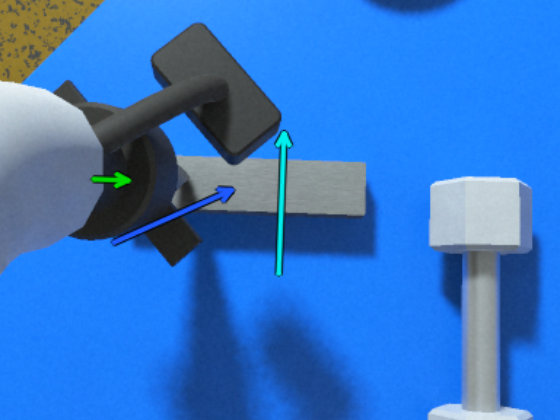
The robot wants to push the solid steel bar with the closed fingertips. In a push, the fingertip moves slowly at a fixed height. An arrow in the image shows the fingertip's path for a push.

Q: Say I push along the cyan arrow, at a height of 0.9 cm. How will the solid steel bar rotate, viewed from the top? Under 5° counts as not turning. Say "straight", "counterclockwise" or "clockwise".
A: counterclockwise
